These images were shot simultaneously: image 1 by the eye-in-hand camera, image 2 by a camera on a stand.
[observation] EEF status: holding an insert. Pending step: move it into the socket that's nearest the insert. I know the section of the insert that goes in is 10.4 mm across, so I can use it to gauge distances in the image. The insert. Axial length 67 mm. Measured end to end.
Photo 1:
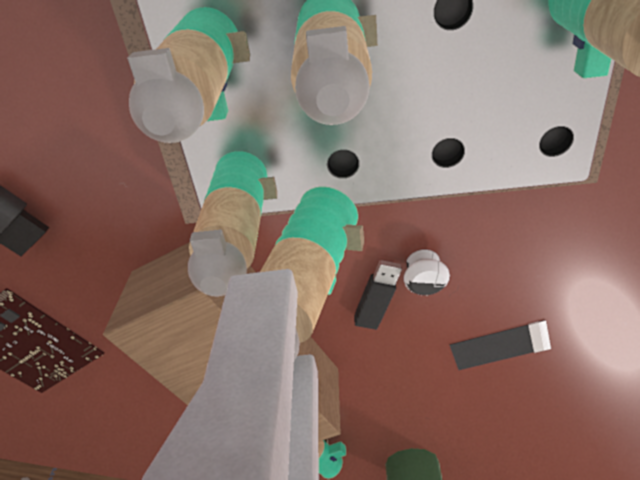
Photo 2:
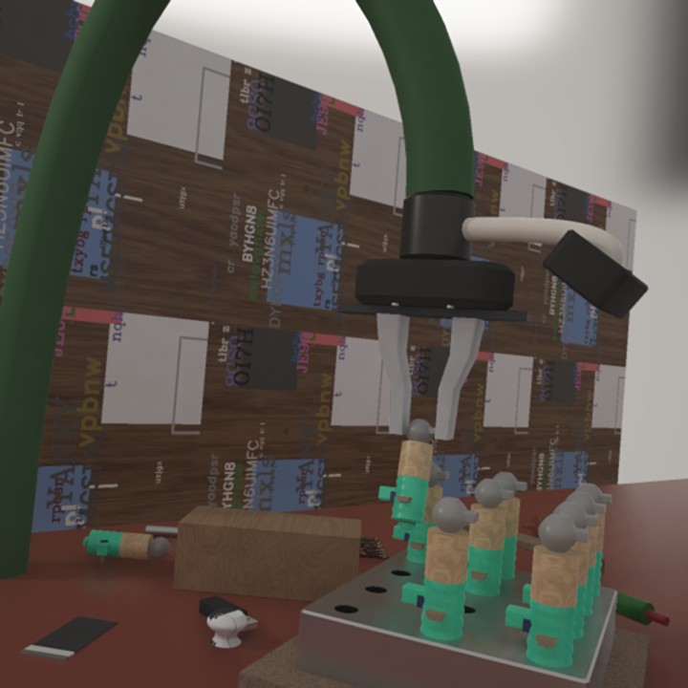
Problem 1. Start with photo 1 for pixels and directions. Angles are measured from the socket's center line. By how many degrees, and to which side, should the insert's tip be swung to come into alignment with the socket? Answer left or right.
17 degrees, left
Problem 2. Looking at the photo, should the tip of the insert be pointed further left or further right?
It should be pointed further left.
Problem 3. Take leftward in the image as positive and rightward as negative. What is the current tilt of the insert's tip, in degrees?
-17°
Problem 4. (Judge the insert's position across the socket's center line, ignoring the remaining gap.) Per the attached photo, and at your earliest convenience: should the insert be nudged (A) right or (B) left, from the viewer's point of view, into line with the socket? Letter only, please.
A
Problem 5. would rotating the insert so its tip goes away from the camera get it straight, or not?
yes
